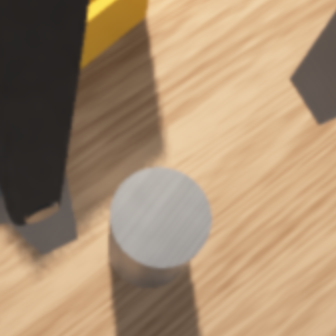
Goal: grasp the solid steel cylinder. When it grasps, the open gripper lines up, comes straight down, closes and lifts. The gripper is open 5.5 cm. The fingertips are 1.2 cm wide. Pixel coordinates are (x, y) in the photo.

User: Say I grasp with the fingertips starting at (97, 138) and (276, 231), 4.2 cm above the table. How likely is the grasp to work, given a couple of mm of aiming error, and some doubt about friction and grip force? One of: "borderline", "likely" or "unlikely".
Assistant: borderline
